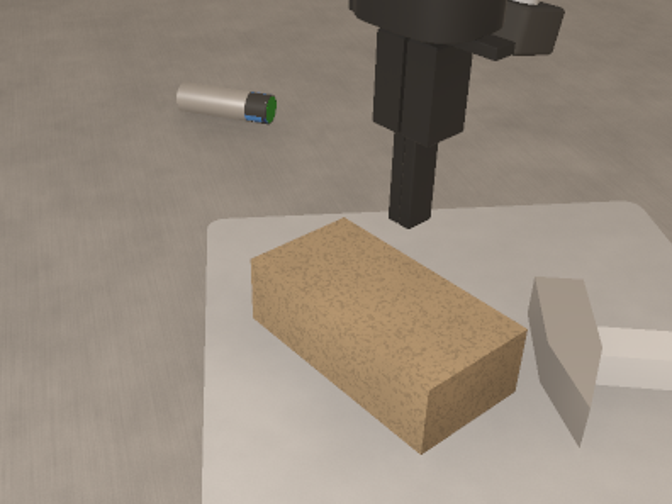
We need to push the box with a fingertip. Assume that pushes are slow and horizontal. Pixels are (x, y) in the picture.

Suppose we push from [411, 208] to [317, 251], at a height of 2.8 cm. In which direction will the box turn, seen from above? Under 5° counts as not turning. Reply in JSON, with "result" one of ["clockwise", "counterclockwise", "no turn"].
{"result": "counterclockwise"}
